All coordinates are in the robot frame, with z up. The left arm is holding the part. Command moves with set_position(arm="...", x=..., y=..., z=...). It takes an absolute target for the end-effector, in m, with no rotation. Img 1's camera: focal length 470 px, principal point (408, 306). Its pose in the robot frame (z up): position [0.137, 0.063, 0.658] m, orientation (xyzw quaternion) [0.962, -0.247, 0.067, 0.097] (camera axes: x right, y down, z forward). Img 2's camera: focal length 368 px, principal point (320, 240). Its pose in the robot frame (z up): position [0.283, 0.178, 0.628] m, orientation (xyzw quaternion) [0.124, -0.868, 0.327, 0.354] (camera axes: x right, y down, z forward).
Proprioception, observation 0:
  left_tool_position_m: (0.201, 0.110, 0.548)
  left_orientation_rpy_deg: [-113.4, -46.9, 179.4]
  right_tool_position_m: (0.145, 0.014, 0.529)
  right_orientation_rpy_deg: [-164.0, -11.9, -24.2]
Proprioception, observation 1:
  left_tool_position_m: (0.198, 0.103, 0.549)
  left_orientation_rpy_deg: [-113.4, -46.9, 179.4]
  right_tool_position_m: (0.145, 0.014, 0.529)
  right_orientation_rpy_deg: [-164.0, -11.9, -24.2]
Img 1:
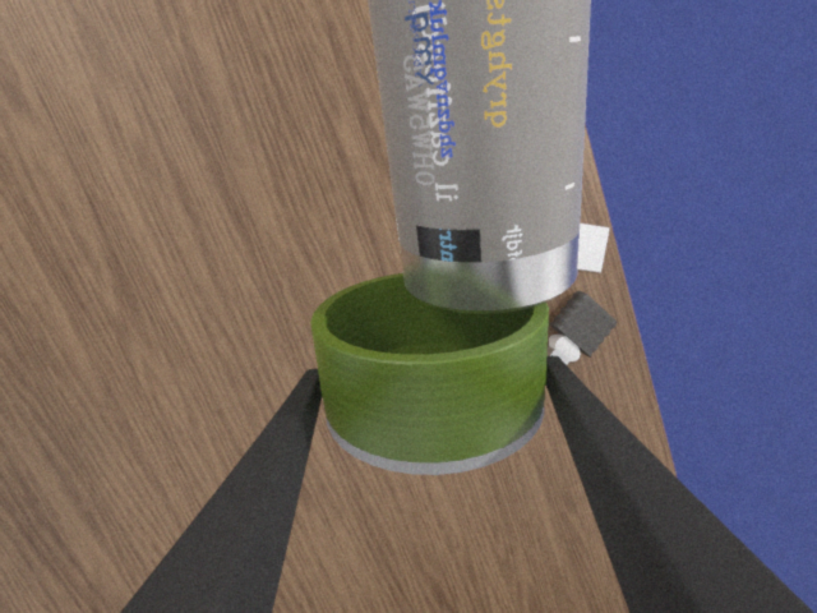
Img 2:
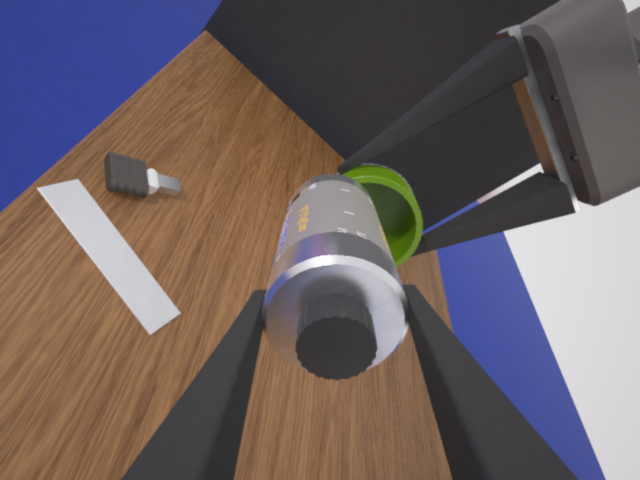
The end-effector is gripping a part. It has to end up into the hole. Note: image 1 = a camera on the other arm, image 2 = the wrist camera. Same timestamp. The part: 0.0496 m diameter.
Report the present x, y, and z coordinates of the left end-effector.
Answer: (0.198, 0.103, 0.549)
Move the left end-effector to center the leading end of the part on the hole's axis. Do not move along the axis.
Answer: set_position(arm="left", x=0.178, y=0.109, z=0.558)
